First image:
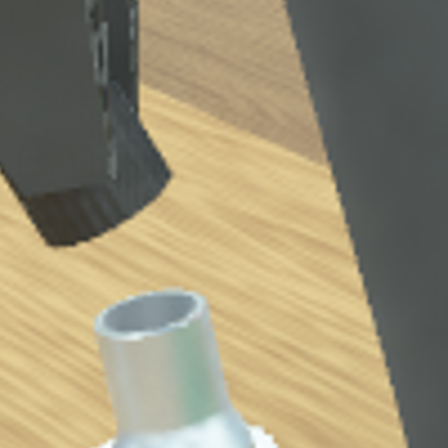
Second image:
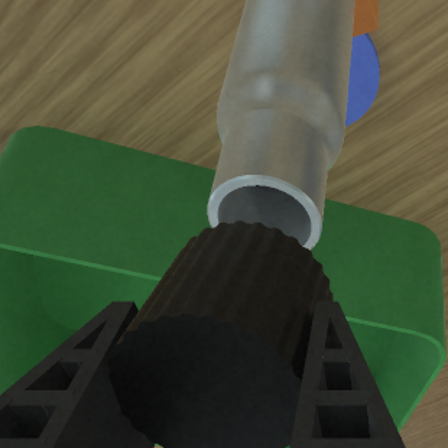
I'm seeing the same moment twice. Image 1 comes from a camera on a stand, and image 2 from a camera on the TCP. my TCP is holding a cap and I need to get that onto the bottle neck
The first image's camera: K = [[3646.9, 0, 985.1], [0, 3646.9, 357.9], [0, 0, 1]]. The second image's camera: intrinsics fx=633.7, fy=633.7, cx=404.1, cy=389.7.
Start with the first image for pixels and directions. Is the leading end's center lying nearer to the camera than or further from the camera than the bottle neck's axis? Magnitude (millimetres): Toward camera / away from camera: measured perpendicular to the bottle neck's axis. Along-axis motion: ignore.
2.1 mm further
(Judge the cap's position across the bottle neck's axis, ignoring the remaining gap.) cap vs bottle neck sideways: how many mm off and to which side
2.9 mm, left
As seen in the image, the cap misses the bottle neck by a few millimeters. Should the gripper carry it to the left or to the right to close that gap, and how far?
To the right, 2.9 mm
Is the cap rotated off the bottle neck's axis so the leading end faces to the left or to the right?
right
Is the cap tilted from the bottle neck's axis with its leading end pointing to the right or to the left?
right
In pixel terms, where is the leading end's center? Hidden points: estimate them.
x=108, y=207
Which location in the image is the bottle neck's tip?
x=149, y=312
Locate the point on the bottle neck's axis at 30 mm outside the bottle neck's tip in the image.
x=114, y=160
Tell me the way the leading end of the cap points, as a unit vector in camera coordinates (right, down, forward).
[0.41, 0.80, 0.44]
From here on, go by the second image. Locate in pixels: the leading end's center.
x=254, y=295
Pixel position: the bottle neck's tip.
x=265, y=223
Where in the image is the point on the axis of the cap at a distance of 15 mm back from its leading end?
x=230, y=349
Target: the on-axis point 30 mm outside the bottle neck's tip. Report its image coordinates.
x=242, y=353
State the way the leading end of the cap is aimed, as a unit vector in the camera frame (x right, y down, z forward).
[0.05, -0.63, 0.78]
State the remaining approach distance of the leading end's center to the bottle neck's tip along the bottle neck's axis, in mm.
20.8 mm
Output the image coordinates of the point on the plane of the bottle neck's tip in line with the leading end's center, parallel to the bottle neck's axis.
x=269, y=208
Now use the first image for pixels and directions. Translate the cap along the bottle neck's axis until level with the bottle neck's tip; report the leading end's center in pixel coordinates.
x=133, y=311
